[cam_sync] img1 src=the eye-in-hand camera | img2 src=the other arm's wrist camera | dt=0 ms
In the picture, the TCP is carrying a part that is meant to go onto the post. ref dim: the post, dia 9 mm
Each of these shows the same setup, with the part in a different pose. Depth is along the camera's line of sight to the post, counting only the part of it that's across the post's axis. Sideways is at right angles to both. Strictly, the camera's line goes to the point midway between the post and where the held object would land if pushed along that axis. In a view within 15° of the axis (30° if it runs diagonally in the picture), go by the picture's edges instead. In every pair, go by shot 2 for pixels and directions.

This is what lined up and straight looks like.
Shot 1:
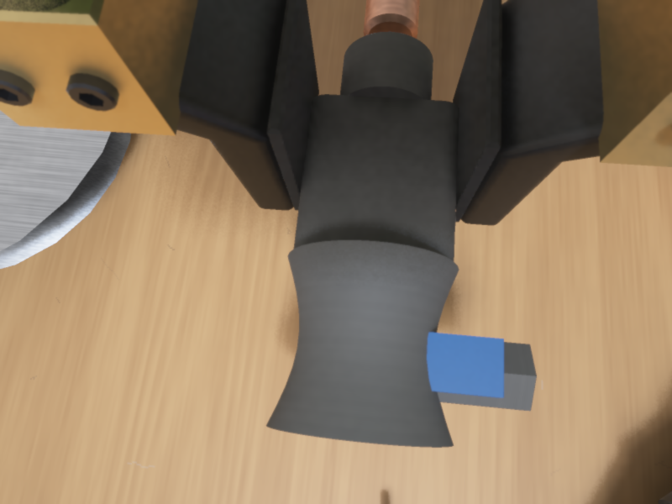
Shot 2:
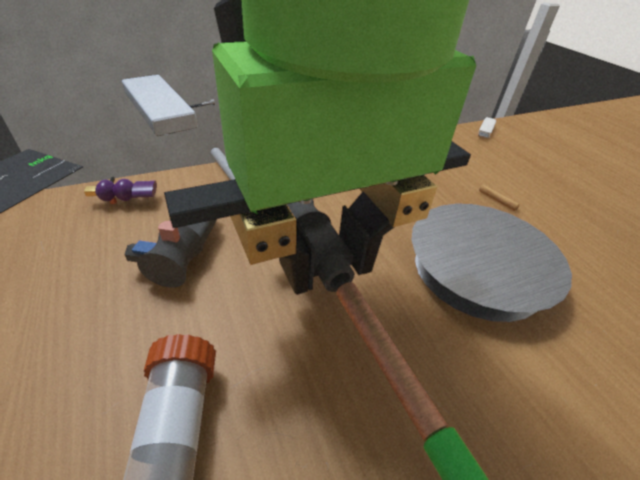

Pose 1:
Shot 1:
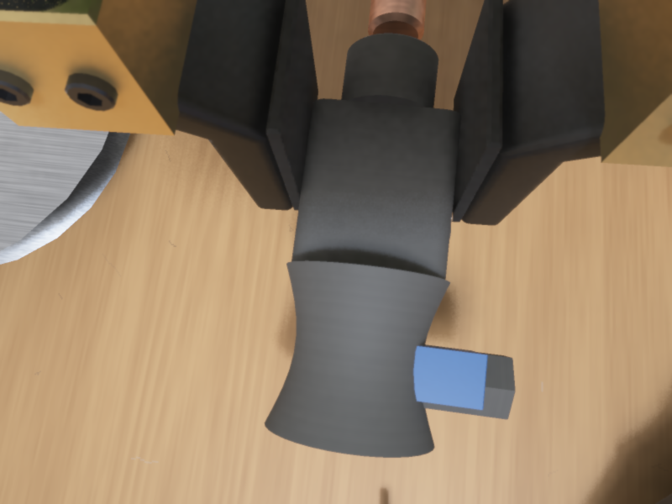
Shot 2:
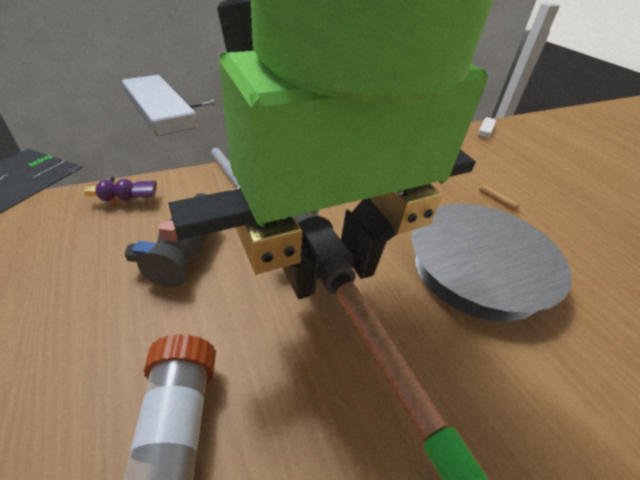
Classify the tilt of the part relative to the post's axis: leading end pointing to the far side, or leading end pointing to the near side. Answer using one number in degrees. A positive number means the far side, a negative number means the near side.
-5.5

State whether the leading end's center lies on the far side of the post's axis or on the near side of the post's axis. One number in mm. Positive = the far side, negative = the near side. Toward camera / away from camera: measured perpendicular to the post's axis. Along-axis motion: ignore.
0.1
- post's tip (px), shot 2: x=345, y=288
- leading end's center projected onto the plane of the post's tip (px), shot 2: x=345, y=288
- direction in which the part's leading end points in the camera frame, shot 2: [0.39, 0.57, -0.73]

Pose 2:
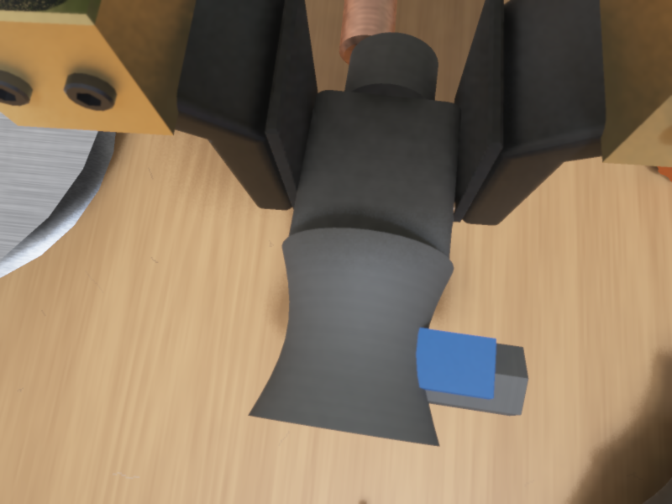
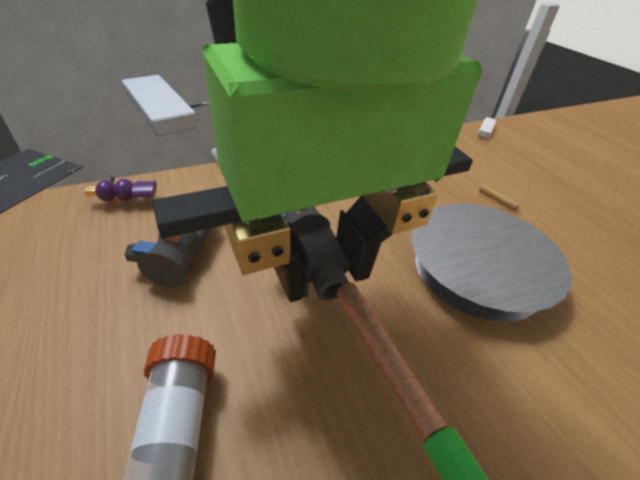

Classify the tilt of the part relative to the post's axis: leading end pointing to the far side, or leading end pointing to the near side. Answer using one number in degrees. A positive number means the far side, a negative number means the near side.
3.2

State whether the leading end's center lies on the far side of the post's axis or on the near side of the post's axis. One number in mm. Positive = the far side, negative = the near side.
-1.9
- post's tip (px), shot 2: x=345, y=288
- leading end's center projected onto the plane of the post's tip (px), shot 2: x=335, y=291
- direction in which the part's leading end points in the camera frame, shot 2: [0.35, 0.71, -0.61]

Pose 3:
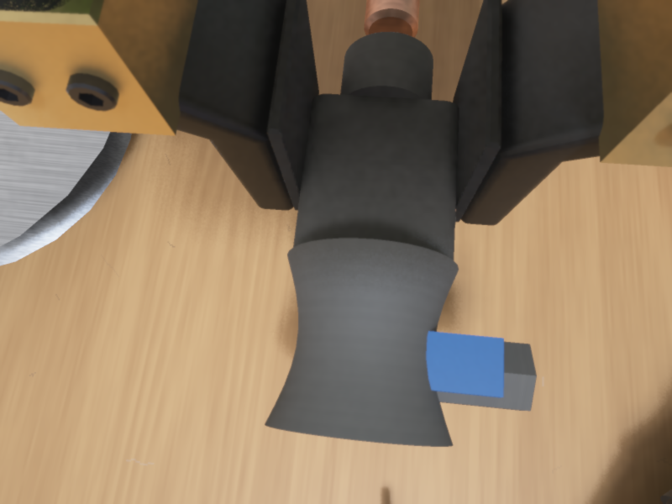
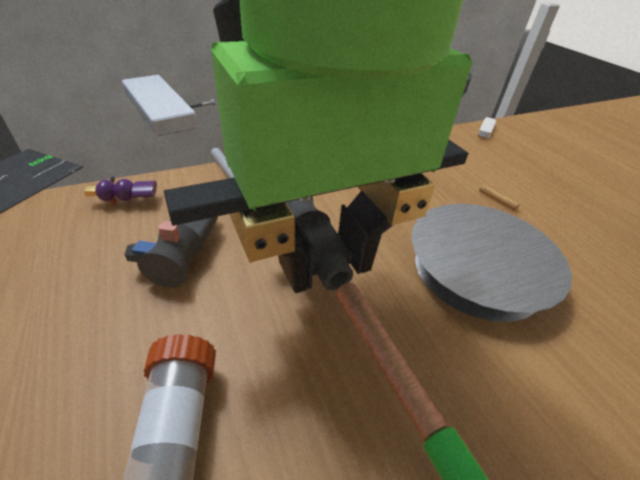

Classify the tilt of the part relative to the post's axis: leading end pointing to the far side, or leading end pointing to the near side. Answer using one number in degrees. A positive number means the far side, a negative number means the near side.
-0.2

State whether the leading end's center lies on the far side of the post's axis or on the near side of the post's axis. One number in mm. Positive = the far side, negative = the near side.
0.1
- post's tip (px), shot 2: x=345, y=288
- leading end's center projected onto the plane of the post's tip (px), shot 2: x=345, y=288
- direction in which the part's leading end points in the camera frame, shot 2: [0.40, 0.63, -0.66]

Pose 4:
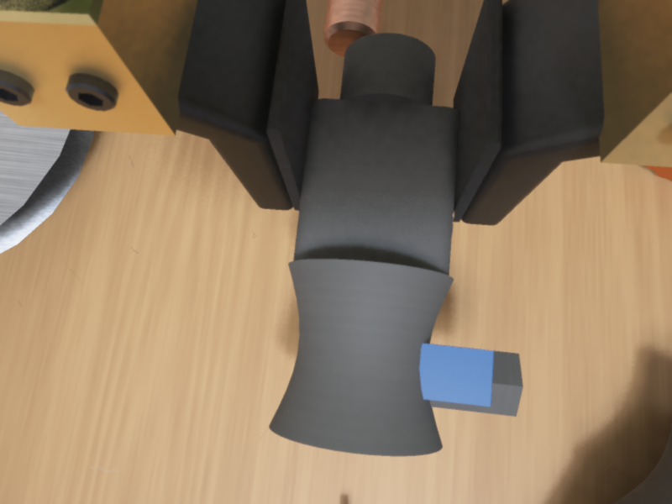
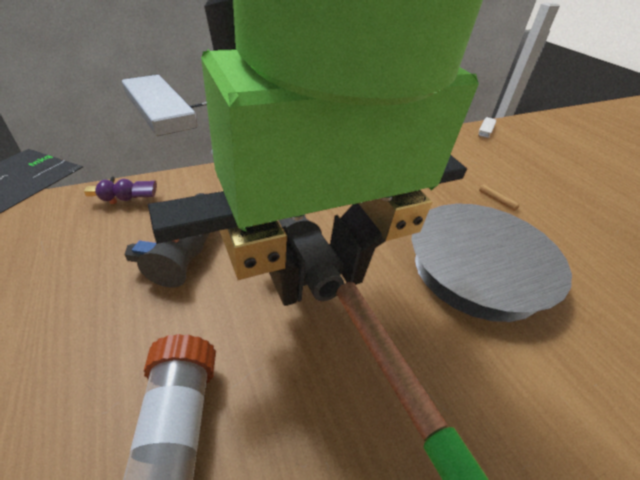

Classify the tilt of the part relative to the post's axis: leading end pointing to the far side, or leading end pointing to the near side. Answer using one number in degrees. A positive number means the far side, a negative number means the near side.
-3.9

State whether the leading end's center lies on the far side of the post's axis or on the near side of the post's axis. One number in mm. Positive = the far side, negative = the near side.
-2.7
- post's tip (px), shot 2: x=345, y=288
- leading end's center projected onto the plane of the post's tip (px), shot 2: x=331, y=292
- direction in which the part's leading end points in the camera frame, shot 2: [0.40, 0.58, -0.71]

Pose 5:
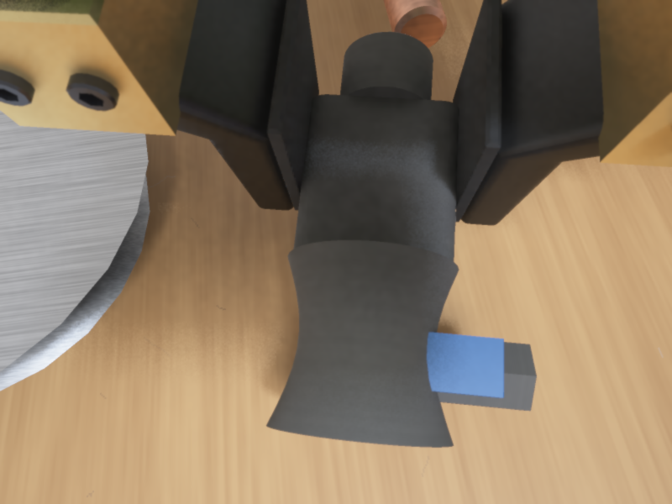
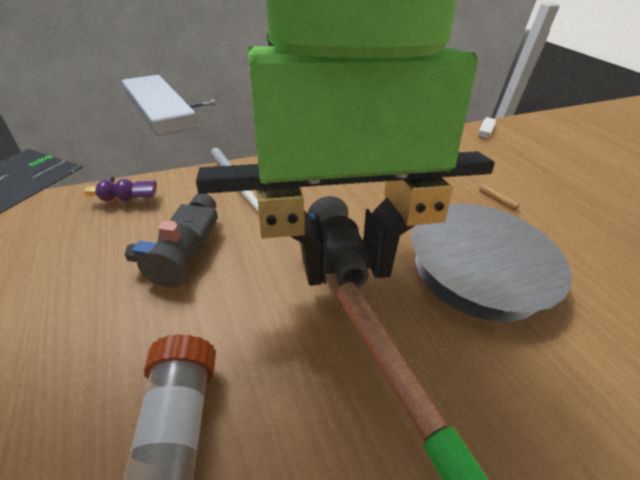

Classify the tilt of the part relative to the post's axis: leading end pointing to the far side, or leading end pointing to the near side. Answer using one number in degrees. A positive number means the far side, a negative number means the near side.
-15.8

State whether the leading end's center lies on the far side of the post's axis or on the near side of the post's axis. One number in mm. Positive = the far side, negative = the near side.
3.4
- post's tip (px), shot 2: x=345, y=288
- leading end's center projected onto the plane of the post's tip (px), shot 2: x=358, y=285
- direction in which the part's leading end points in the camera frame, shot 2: [0.18, 0.53, -0.83]
